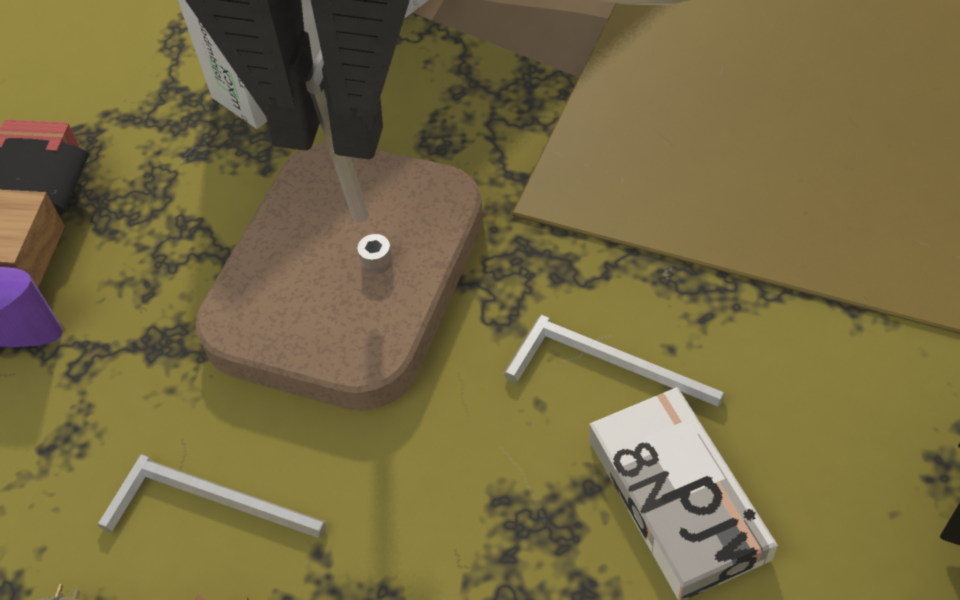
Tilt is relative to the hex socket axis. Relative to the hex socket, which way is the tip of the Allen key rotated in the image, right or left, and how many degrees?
Right, 3 degrees
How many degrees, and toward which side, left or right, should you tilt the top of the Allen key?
3 degrees, right
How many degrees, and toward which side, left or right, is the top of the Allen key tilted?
3 degrees, left
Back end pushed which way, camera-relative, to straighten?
Away from the camera.
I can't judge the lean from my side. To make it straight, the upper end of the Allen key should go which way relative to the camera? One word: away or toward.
away
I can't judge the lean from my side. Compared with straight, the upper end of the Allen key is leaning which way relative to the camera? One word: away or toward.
toward
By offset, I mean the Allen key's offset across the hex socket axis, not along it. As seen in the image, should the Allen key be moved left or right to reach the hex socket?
Right
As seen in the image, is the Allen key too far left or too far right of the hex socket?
Too far left
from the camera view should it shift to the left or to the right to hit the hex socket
to the right
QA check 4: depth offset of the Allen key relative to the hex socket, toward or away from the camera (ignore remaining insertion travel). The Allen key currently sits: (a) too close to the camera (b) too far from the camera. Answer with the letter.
b
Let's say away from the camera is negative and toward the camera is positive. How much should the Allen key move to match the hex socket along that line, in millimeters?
+1 mm
